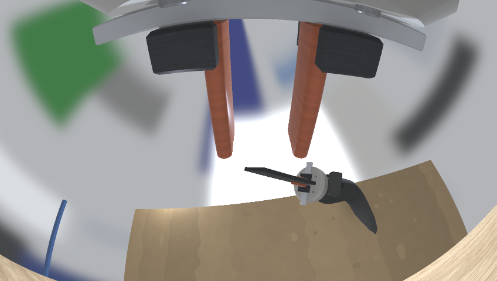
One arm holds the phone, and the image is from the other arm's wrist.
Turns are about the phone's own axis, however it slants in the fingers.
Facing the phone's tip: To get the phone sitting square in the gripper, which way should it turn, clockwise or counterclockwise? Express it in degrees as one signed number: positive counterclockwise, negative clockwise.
0.6
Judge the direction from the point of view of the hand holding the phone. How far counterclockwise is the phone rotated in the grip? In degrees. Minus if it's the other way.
0.6
